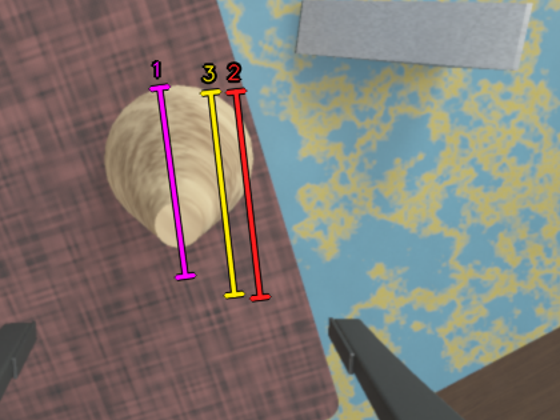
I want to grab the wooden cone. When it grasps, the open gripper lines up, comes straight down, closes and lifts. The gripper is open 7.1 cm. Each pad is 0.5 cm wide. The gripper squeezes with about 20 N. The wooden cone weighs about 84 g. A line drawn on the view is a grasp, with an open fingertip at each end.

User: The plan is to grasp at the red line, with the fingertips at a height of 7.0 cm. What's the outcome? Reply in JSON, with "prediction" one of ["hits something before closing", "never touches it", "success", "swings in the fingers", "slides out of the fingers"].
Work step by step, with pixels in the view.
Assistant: Open fingertips: (236, 91) and (260, 297)
Way in: clear.
Between the pads: nothing. They close 0.8 cm to the side of it.
Answer: {"prediction": "never touches it"}
